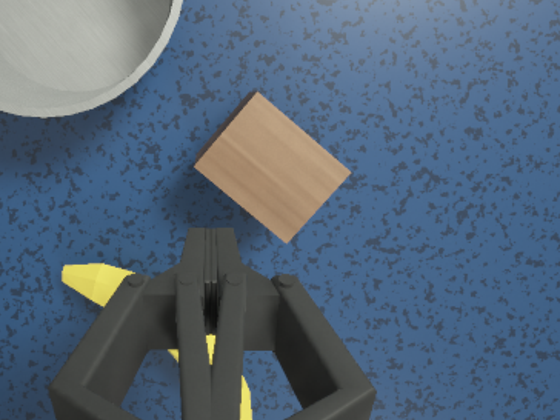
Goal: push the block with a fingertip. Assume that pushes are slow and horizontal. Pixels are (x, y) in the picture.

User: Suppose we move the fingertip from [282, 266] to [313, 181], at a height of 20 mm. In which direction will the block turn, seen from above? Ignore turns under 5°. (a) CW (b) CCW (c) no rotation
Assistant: b
